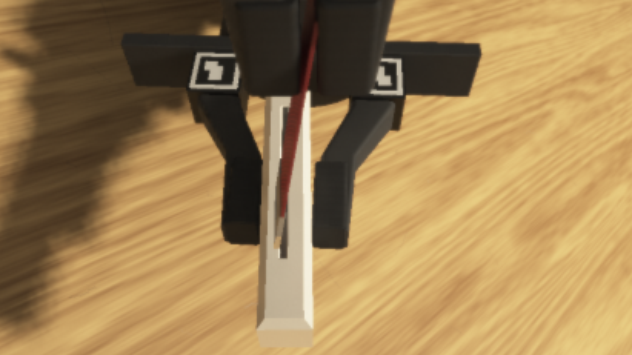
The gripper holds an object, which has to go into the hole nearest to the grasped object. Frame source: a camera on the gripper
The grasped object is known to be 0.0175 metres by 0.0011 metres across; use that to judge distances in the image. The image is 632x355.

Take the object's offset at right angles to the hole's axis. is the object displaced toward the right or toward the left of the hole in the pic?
toward the left

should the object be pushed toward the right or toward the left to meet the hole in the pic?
toward the right

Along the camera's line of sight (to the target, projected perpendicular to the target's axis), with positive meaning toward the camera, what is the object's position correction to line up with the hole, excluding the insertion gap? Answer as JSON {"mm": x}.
{"mm": -8.7}

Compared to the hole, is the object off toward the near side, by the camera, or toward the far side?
Toward the near side, 8.7 mm.

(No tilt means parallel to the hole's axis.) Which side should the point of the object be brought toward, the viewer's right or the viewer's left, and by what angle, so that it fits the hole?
The viewer's right, 10.6°

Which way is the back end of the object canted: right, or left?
It's canted right.

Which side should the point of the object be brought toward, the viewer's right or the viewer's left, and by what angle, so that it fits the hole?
The viewer's right, 10.6°

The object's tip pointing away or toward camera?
toward

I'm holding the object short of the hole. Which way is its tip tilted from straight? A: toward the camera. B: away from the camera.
A

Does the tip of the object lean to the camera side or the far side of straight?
It leans to the camera side, by 13.5°.
